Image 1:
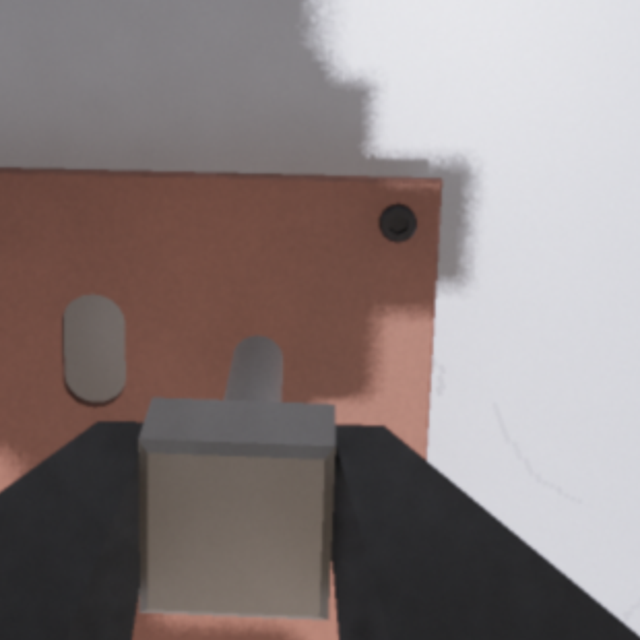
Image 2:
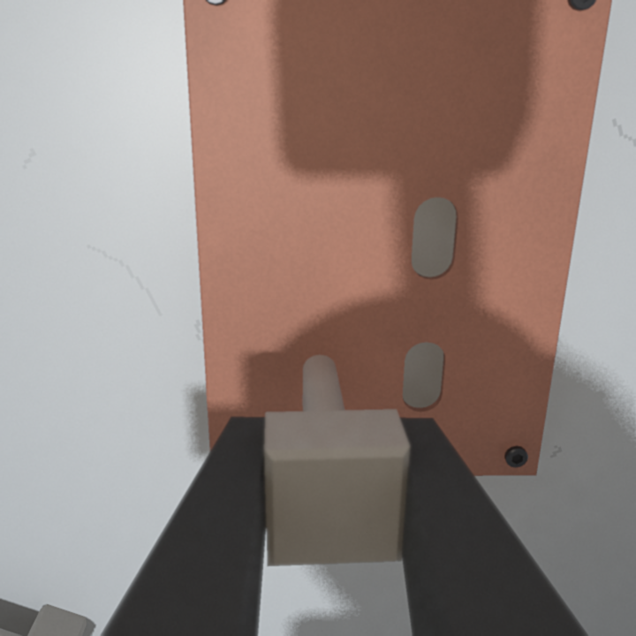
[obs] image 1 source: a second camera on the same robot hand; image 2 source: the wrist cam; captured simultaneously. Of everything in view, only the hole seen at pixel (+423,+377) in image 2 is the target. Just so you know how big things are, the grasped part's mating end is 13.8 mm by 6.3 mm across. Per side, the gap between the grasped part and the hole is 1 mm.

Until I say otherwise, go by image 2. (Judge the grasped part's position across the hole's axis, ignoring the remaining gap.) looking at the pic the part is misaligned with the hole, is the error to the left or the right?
to the left
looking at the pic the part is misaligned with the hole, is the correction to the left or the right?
to the right
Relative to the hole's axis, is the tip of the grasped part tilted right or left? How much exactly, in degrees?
Left, 2°
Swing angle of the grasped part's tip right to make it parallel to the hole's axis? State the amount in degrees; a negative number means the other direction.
2
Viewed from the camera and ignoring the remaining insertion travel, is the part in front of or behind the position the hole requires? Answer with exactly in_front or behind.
in_front
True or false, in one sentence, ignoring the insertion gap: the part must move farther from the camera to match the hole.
True, it must move farther from the camera.
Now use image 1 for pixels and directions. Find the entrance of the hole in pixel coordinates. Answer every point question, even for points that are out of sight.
x=93, y=351
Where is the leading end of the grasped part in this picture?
x=257, y=385
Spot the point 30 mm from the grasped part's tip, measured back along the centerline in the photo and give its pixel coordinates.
x=240, y=499
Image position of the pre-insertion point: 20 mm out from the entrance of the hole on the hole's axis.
x=69, y=415
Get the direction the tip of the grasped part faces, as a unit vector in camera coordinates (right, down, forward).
[0.03, -0.26, 0.96]
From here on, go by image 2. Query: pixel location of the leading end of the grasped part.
x=319, y=386
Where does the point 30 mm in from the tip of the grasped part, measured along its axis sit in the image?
x=332, y=479
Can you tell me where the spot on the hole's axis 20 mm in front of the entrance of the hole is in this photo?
x=444, y=429
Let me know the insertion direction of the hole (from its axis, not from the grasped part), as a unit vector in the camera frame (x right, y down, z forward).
[-0.03, -0.36, 0.93]
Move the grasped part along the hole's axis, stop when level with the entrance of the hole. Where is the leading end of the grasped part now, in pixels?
x=318, y=371
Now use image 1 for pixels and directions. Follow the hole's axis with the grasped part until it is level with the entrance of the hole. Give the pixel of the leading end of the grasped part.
x=258, y=365
